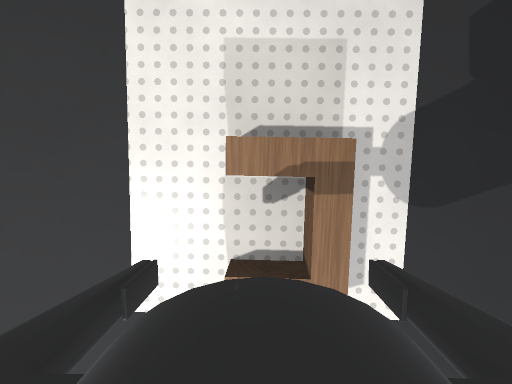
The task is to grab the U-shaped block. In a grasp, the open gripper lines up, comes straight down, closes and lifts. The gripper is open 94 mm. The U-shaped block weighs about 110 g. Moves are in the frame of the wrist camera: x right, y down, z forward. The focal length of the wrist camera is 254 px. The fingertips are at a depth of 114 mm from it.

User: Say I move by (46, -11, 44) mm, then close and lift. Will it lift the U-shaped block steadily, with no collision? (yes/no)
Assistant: no
